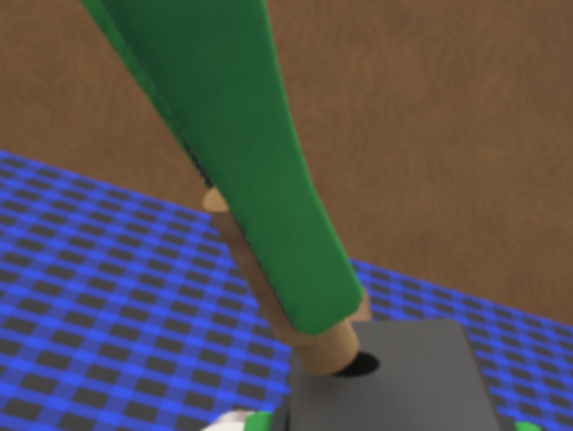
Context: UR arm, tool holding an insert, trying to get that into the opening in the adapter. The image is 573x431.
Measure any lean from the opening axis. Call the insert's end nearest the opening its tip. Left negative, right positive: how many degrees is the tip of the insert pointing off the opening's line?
22.8°
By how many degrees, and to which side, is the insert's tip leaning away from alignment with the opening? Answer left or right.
22.8 degrees, right
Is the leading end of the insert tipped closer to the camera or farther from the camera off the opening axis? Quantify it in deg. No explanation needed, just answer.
Farther, 10.7°
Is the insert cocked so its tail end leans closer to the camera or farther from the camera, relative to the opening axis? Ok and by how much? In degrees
Closer, 10.7°
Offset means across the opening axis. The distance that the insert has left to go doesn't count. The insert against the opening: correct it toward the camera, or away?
away
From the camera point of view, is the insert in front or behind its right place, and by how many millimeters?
In front, 1.2 mm
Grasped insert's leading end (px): (332, 356)
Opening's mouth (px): (349, 363)
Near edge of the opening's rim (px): (349, 377)
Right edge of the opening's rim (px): (380, 363)
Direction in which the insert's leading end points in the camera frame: [0.34, 0.82, 0.45]
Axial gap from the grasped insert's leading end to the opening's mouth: 1.8 mm
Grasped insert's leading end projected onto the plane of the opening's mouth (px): (331, 368)
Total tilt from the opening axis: 25.1°
